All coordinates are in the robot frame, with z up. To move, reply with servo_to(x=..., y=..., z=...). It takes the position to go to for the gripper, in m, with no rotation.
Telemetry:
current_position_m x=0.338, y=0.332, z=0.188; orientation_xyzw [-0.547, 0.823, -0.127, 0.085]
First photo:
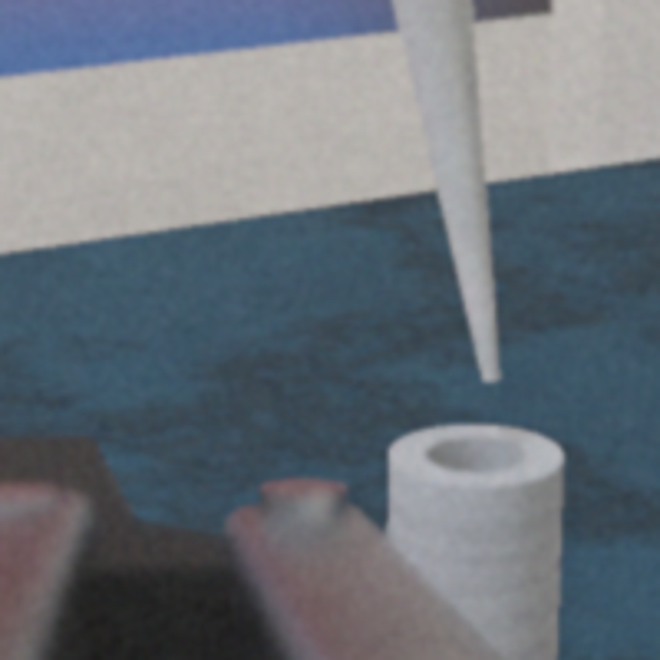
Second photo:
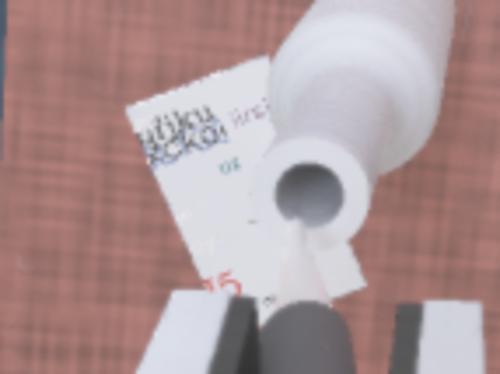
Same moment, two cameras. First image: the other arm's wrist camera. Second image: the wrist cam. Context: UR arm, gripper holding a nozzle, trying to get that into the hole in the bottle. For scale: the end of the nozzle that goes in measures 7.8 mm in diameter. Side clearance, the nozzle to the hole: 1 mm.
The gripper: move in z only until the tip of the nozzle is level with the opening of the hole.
servo_to(x=0.338, y=0.332, z=0.180)
